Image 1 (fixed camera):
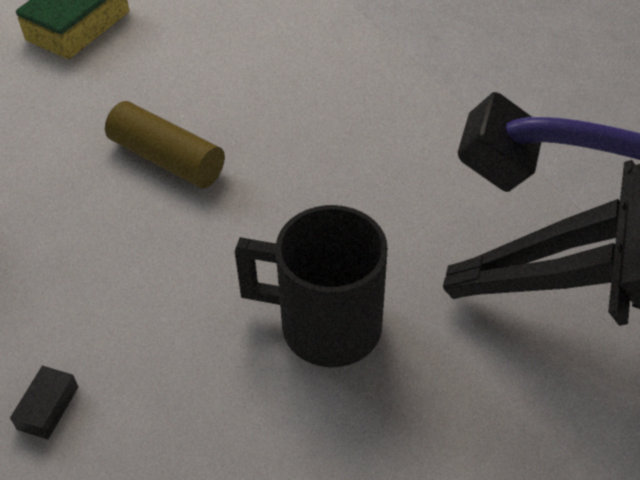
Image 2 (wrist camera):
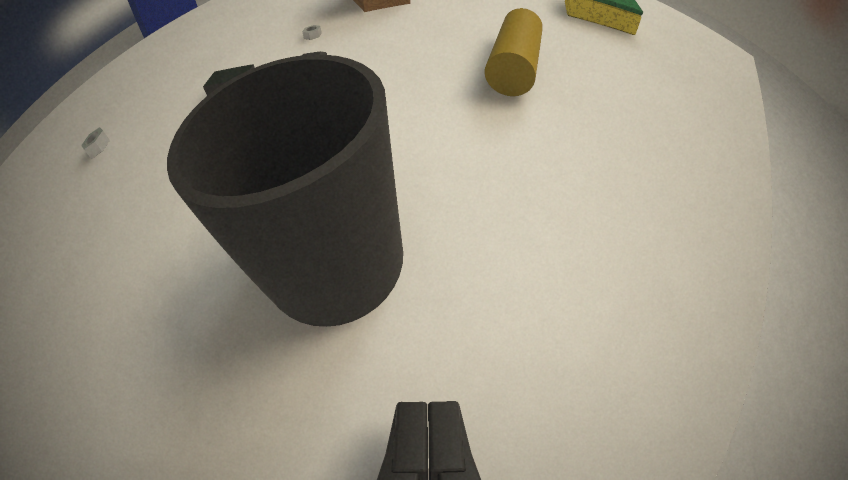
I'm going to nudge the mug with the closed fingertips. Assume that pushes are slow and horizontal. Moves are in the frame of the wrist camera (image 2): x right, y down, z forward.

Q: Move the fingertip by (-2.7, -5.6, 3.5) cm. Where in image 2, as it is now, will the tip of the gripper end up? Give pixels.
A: (362, 249)

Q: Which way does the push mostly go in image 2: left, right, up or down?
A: up

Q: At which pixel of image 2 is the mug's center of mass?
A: (311, 197)

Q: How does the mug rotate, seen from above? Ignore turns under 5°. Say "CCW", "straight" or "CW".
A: CCW

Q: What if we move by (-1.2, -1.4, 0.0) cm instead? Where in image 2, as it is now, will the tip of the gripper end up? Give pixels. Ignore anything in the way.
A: (393, 380)

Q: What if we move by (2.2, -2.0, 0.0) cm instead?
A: (495, 361)
